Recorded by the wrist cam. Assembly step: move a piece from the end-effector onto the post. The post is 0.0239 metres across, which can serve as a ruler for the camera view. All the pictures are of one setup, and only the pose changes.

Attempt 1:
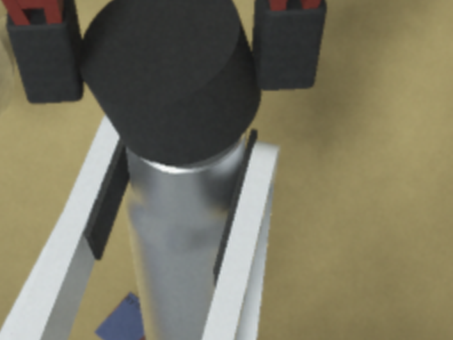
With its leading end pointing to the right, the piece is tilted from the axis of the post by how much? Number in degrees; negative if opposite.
14.8
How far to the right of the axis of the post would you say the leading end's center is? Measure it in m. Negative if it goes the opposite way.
0.0005
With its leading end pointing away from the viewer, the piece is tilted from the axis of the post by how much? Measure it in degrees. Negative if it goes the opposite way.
0.6
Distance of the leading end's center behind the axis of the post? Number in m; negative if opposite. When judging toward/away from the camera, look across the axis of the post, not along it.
-0.0029
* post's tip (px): [184, 117]
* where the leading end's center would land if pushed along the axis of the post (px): [187, 129]
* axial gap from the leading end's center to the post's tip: 0.0097 m

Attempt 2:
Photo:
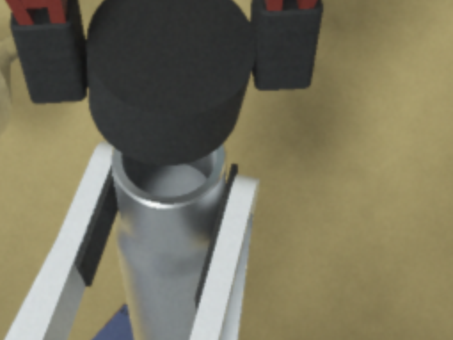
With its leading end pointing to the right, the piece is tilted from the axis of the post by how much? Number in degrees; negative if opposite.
-5.6
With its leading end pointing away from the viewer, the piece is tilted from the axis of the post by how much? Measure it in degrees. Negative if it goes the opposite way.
6.8
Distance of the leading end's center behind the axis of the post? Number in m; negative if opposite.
-0.0026
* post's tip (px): [168, 154]
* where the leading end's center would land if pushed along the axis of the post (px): [169, 165]
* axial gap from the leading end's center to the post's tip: 0.0230 m

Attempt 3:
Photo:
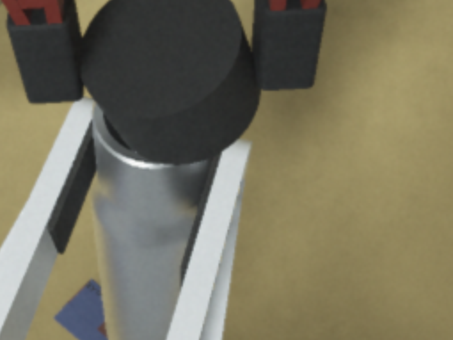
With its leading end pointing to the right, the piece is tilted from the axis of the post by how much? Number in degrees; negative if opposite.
16.9
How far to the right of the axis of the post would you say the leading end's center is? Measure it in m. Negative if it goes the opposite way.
0.0054
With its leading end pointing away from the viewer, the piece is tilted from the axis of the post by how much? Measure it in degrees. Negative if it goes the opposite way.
6.5
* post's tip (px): [155, 110]
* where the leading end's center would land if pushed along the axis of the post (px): [184, 110]
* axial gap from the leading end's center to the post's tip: 0.0051 m

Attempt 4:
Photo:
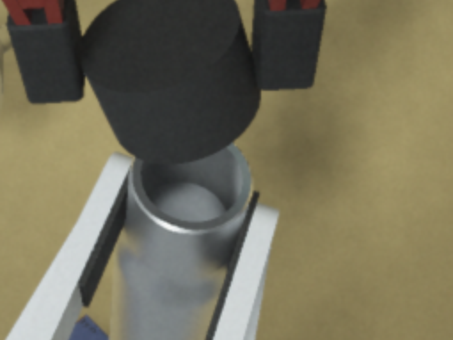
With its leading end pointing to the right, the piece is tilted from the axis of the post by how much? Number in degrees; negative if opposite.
21.2
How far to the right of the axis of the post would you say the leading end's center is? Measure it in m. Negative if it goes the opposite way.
-0.0033
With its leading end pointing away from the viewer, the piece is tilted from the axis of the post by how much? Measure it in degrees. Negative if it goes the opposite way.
-4.1
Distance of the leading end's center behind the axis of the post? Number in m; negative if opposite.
0.0038
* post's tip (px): [191, 175]
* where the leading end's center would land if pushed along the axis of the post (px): [177, 155]
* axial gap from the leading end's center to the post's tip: 0.0167 m
